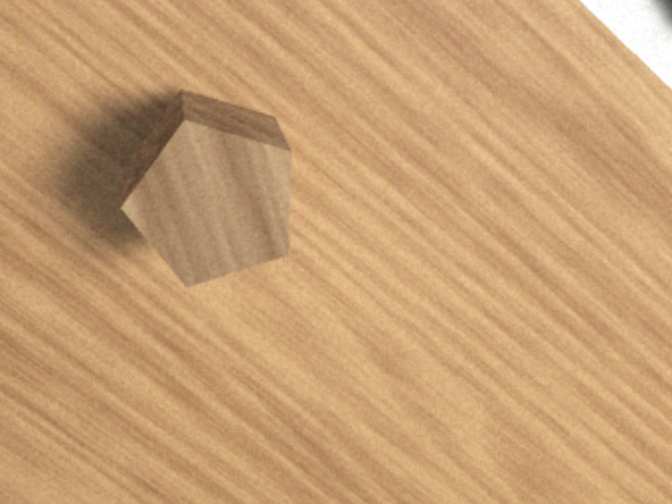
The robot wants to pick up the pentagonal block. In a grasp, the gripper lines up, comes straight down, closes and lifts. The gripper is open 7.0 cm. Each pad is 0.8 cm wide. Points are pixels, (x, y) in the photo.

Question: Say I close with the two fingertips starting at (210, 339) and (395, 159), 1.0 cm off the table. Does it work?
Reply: No.
